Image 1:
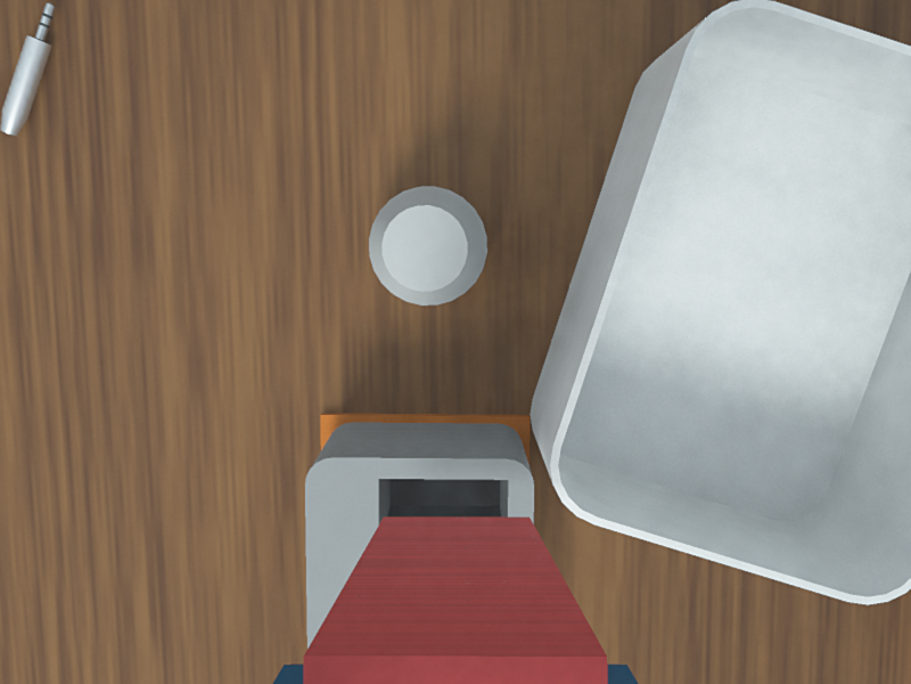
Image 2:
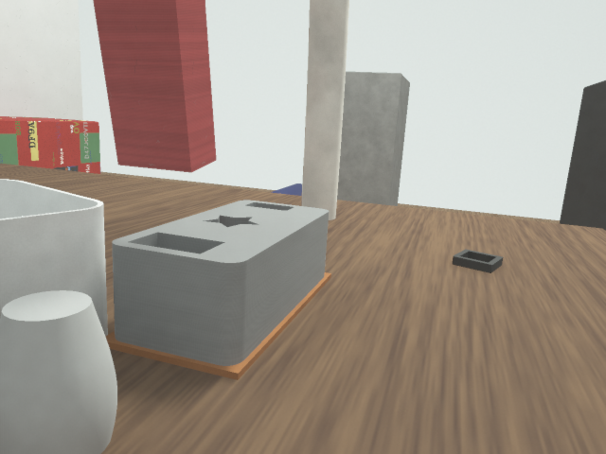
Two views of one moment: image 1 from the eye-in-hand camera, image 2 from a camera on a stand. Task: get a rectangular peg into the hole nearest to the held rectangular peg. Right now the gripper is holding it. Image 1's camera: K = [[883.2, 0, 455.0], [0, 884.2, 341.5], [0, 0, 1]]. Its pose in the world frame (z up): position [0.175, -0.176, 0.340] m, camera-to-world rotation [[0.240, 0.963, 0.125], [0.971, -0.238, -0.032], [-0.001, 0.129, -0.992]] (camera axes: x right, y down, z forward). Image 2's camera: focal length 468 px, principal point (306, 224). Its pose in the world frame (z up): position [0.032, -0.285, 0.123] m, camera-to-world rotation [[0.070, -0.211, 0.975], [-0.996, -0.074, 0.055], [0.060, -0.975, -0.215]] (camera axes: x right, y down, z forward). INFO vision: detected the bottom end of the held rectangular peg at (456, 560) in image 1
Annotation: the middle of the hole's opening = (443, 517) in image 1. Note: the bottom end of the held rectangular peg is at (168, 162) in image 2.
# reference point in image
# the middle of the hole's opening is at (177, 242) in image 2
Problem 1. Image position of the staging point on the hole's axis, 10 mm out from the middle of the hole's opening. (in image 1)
(442, 527)
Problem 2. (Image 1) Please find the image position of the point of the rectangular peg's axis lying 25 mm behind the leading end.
(456, 579)
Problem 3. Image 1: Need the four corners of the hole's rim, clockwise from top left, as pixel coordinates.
(378, 478), (508, 479), (507, 554), (378, 553)
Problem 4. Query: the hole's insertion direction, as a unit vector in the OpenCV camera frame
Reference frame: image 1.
[0.00, -0.13, 0.99]
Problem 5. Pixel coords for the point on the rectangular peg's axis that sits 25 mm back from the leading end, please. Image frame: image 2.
(162, 112)
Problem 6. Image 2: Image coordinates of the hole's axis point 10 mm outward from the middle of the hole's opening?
(177, 223)
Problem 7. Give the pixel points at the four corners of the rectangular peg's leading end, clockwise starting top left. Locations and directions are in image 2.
(118, 165), (148, 153), (216, 160), (191, 172)
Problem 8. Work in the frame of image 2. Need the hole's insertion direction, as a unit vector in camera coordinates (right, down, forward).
[-0.06, 0.97, 0.22]
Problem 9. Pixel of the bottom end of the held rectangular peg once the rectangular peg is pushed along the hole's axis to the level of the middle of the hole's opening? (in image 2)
(168, 241)
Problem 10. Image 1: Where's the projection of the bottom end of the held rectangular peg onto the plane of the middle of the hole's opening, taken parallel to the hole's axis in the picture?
(456, 513)
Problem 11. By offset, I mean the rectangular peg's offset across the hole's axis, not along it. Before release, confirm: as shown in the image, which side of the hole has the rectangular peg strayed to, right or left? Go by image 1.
Right
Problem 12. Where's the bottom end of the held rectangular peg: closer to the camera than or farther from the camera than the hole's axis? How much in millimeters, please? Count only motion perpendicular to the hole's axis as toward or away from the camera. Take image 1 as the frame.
1.4 mm closer
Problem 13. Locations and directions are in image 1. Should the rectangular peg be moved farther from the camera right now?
Yes
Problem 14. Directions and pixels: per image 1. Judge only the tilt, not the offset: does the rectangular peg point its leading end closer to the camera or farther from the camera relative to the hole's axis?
farther
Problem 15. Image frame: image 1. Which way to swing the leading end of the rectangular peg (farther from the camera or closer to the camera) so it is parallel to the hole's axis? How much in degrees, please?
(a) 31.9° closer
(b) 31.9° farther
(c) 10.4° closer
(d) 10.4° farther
c
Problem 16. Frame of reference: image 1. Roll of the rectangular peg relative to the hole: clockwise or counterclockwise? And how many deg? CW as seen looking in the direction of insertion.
0.5° counterclockwise
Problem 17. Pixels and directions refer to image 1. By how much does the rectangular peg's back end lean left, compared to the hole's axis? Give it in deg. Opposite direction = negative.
+0.3
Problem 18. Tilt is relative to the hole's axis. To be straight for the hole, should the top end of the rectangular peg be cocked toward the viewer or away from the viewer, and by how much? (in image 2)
Away from the viewer, 8.7°
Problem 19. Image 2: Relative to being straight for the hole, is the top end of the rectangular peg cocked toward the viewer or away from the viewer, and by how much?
Toward the viewer, 8.7°
